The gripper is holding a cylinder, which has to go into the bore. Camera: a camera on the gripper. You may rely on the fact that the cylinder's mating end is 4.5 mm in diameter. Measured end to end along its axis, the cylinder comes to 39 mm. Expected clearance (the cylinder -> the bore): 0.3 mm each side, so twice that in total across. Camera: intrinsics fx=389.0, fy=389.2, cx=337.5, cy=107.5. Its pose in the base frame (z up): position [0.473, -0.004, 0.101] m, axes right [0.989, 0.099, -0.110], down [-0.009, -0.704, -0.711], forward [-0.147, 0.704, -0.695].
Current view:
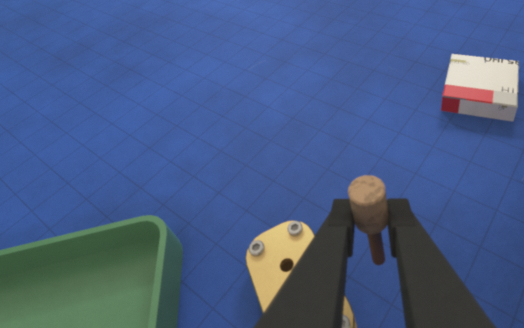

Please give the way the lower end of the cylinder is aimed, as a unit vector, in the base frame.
[0.05, -0.06, -1.00]
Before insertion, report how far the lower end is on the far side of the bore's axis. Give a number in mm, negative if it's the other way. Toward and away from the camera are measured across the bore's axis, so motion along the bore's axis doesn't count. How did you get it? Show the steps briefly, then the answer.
Lower end at (378, 259), bore at (286, 264)
Gap along the axis ≈ 3.9 mm
Pushed straight in, it lands at (379, 264)
Its miss has a component of 28.8 px nearer to the camera
Scale that way ≈ 2.77 px/mm
Offset = 28.8 / 2.77 = 10.4 mm
Answer: -10.4
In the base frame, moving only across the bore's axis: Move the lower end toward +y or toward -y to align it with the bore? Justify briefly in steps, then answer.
Move to the right ≈ -31.1 mm, along [0.93, 0.37, 0.00]
Move further from the camera ≈ 10.4 mm, along [-0.37, 0.93, 0.00]
y: -31.1 × 0.37 + 10.4 × 0.93 = -1.8 mm
Answer: -y
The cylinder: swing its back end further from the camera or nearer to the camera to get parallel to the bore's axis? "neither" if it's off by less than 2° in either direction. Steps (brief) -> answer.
If it were straight, the cylinder would be seen about 24° from end-on
It's seen about 28° from end-on
Its back end leans 28 - 24 = 4° further from the camera, so its lower end points nearer to the camera
Answer: nearer
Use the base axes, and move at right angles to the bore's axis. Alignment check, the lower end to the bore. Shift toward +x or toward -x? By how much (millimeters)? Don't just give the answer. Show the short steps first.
Move to the right ≈ -31.1 mm, along [0.93, 0.37, 0.00]
Move further from the camera ≈ 10.4 mm, along [-0.37, 0.93, 0.00]
x: -31.1 × 0.93 + 10.4 × -0.37 = -32.8 mm
Answer: -x, 32.8 mm
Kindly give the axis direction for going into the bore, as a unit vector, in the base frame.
[0.00, 0.00, -1.00]
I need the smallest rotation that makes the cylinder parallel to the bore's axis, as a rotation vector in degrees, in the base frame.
[4, 3, 0]
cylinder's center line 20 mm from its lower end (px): (373, 227)
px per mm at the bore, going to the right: 2.9
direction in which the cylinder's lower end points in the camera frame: [0.16, 0.75, 0.64]
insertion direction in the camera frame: [0.11, 0.71, 0.70]
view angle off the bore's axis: 27°
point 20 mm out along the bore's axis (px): (274, 238)
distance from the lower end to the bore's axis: 32.8 mm
